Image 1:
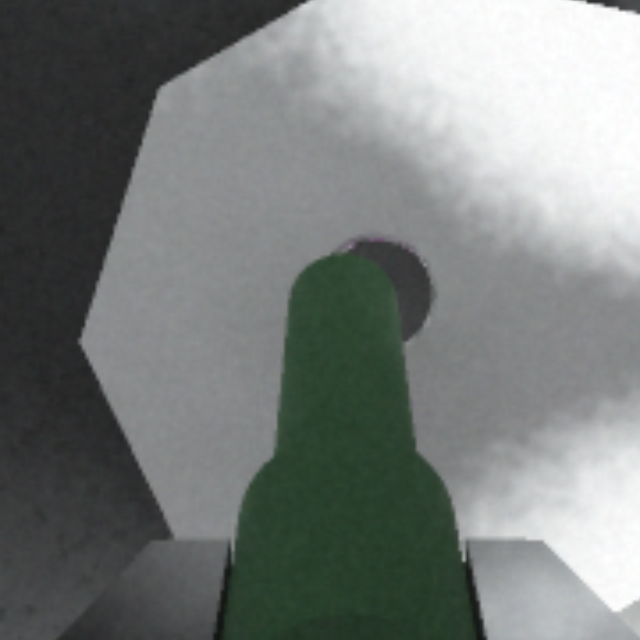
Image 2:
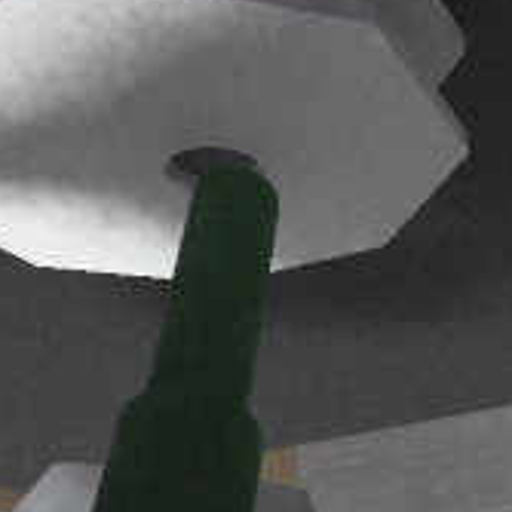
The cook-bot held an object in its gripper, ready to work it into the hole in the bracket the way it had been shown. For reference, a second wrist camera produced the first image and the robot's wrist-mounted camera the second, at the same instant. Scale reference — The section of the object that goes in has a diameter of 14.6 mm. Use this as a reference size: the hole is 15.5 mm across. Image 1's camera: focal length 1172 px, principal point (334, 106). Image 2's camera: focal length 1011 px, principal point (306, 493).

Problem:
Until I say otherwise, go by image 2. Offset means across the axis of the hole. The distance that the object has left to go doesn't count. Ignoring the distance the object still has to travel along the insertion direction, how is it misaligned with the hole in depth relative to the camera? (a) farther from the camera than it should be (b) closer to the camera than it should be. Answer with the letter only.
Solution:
b
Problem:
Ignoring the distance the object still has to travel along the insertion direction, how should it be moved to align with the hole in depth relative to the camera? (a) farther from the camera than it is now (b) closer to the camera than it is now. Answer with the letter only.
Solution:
a
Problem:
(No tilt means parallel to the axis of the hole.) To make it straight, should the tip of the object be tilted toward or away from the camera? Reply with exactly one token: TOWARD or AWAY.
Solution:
TOWARD
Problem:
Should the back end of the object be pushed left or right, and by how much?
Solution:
Right, 8°
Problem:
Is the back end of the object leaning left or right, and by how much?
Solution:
Left, 8°
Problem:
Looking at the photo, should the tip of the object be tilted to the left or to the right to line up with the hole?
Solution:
To the left.
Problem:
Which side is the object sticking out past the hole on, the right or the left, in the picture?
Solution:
right
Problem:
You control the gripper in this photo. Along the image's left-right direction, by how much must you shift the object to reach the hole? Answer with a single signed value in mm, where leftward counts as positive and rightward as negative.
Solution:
+3.9 mm
